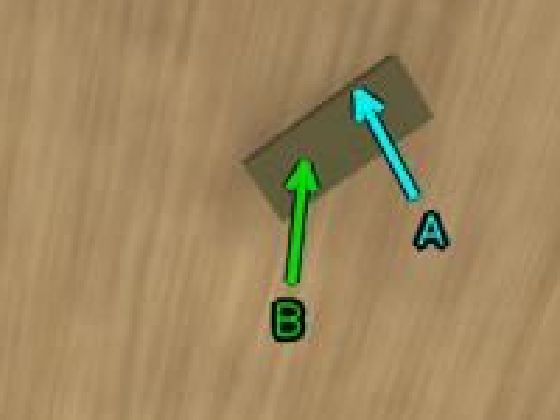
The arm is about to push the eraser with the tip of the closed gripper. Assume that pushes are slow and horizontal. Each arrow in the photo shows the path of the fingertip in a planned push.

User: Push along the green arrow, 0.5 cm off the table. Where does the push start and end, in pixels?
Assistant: From (291, 280) to (304, 165)

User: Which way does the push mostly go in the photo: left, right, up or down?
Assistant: up

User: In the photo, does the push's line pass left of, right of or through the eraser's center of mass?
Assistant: Left of it

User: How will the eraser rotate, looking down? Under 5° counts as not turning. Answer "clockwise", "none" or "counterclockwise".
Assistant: clockwise
